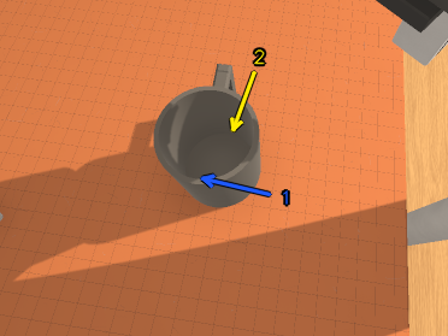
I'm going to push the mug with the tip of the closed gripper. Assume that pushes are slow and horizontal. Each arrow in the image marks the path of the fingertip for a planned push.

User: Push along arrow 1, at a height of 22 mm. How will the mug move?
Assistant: It slides, and turns clockwise by about 40° (seen from above).
